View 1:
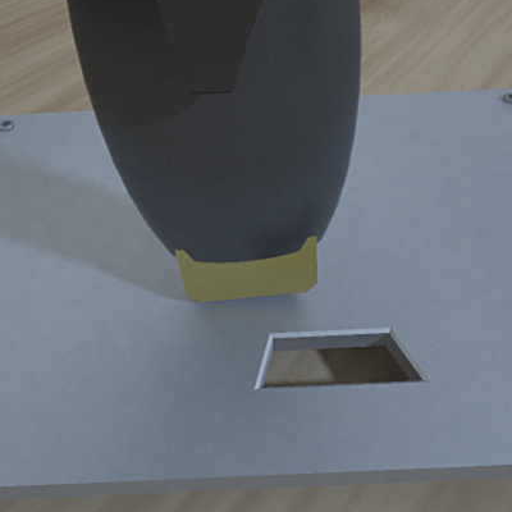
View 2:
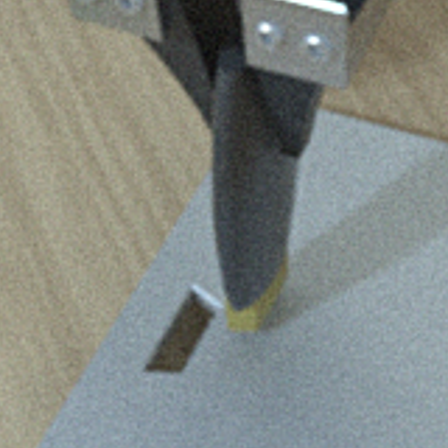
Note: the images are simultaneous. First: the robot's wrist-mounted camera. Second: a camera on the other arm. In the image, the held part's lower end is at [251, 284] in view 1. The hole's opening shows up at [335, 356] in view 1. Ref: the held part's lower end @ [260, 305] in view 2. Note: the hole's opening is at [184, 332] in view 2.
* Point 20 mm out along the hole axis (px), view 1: [347, 279]
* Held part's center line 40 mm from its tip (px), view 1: [226, 104]
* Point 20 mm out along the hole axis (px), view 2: [175, 277]
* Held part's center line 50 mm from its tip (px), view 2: [257, 137]
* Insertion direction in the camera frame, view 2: [0.05, 0.60, 0.80]
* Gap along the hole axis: 1.4 mm
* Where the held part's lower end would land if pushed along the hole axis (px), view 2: [260, 309]
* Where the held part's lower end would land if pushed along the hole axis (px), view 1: [251, 289]
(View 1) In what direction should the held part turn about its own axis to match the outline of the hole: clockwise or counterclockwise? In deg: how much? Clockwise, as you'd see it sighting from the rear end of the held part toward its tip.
0 deg
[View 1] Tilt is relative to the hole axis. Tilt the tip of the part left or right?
Left
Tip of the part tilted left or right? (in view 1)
Right
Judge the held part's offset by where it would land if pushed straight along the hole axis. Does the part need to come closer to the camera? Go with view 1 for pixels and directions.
Yes.
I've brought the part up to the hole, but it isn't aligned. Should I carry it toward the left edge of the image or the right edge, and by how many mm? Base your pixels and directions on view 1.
The right edge, 14.7 mm
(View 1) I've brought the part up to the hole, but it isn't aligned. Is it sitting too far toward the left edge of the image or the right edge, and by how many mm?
The left edge, 14.7 mm
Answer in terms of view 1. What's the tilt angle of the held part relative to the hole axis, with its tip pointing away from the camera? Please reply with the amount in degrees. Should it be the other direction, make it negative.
1
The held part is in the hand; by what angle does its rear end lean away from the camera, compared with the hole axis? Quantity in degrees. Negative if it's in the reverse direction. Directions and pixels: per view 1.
-1
